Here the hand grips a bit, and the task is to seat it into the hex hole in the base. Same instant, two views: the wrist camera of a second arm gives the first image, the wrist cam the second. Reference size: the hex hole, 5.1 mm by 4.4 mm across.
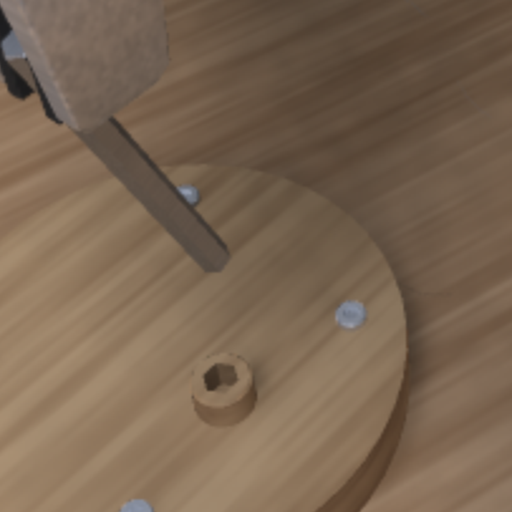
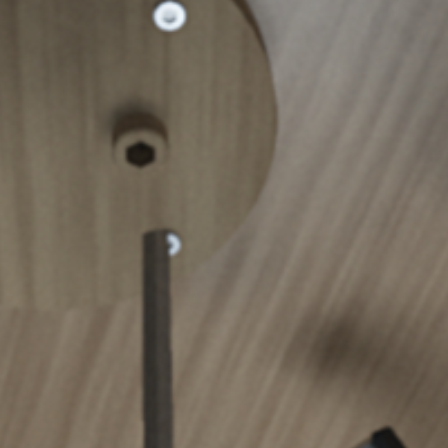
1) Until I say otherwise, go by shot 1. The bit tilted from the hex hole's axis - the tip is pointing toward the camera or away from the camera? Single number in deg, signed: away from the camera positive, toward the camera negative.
10
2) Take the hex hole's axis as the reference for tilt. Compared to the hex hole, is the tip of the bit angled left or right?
Right.
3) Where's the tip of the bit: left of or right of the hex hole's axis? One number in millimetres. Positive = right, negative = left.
2.8
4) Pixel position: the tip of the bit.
[216, 259]
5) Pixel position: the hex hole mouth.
[220, 377]
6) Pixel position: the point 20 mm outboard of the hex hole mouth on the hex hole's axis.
[199, 285]
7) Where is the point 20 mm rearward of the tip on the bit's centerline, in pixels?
[150, 186]
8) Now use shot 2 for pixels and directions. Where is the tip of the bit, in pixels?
[155, 236]
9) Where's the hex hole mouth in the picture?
[140, 154]
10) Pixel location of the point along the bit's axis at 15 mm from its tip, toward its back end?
[157, 333]
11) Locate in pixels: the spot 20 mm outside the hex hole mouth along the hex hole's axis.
[143, 232]
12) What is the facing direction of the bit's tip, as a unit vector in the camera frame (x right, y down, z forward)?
[-0.03, -0.80, 0.59]
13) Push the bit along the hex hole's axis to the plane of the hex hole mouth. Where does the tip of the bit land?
[150, 141]
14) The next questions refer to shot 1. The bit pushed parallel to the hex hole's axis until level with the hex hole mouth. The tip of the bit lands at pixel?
[240, 372]
